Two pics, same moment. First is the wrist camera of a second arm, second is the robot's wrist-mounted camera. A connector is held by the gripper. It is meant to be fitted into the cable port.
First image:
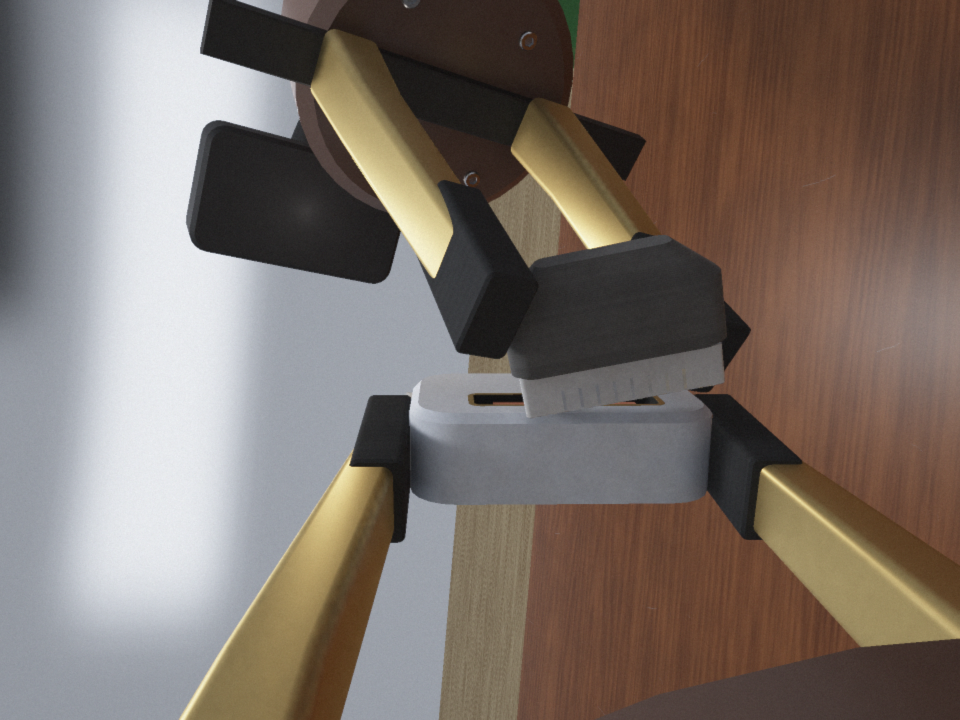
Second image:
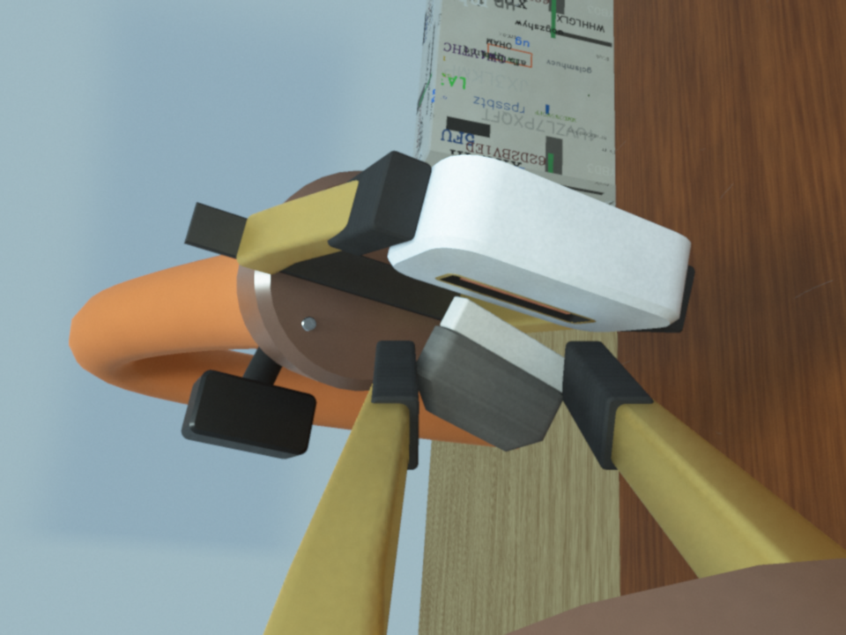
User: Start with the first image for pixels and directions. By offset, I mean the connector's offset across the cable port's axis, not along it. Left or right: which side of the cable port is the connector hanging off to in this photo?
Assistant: right
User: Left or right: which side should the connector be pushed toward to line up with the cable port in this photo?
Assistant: left
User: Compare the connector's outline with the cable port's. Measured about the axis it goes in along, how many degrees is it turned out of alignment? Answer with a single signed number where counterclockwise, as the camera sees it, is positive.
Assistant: -3 degrees
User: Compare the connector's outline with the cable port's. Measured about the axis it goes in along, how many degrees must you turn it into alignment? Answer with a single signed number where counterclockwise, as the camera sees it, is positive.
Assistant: +3 degrees
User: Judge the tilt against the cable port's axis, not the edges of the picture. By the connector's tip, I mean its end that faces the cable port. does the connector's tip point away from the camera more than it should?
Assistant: yes
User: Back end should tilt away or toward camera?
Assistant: away
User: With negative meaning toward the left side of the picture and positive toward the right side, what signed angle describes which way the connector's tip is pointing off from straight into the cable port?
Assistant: +10°
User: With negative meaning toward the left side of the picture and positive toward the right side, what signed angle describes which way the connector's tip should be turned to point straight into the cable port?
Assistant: -10°
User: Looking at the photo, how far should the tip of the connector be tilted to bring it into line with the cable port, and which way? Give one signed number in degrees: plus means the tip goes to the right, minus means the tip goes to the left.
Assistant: -10°
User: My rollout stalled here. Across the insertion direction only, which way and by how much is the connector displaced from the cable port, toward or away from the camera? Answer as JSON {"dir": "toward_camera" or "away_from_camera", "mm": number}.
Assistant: {"dir": "toward_camera", "mm": 9}
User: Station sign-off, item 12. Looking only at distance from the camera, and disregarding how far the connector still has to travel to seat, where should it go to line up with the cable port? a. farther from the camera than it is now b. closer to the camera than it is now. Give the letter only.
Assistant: a
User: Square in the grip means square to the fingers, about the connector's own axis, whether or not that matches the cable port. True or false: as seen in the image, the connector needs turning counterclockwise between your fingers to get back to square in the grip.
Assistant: True
